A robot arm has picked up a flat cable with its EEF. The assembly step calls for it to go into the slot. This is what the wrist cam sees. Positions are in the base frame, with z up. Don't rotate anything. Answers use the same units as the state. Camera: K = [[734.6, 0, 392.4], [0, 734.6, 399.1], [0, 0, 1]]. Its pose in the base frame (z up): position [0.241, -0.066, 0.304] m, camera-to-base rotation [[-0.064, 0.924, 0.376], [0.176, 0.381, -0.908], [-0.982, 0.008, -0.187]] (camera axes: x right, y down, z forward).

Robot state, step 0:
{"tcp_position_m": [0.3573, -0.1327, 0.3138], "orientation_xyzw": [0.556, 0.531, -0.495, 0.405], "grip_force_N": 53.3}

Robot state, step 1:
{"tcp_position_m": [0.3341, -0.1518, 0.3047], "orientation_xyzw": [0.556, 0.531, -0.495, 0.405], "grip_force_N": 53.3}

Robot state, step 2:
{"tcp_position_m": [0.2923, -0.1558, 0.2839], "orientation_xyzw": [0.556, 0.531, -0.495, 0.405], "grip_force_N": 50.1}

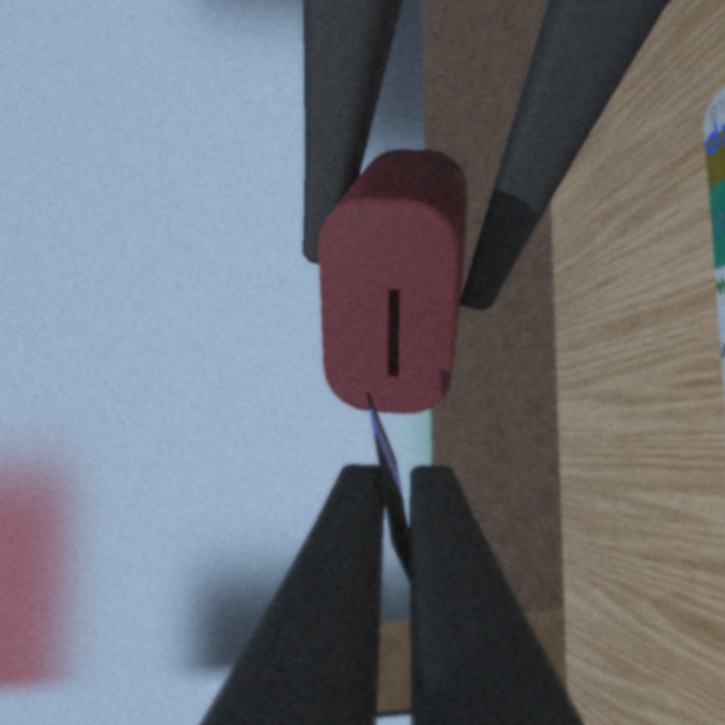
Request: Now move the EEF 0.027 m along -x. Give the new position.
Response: [0.2653, -0.1558, 0.2839]
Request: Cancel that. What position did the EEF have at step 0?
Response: [0.3573, -0.1327, 0.3138]
